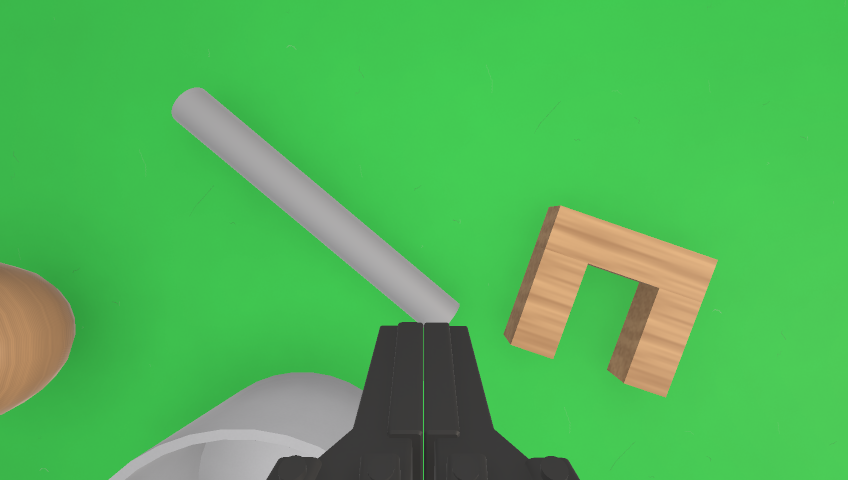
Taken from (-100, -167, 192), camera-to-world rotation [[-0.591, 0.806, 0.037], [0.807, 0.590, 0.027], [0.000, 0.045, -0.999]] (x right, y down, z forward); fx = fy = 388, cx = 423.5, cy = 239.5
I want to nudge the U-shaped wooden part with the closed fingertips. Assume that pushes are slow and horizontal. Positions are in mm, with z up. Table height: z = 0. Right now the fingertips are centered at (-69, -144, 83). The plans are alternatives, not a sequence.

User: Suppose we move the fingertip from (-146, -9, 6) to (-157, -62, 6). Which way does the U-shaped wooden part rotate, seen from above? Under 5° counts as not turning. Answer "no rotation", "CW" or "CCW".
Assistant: CCW

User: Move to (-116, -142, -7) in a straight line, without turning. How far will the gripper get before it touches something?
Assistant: About 89 mm

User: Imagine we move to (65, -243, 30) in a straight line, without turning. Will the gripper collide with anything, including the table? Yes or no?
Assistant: Yes
